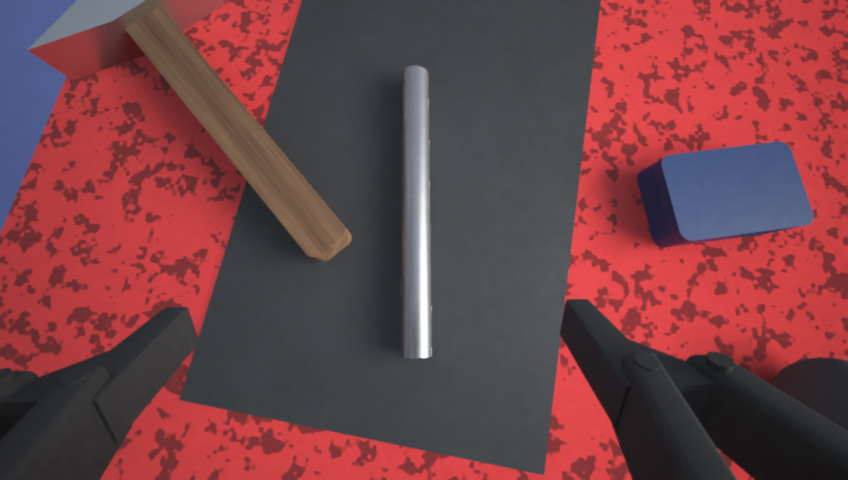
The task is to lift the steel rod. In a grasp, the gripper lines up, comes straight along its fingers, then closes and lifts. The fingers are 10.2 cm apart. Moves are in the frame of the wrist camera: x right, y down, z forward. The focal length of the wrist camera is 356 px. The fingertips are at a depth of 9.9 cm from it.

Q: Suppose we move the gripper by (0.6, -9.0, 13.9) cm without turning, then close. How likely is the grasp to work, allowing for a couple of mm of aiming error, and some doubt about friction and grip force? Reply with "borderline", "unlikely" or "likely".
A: unlikely
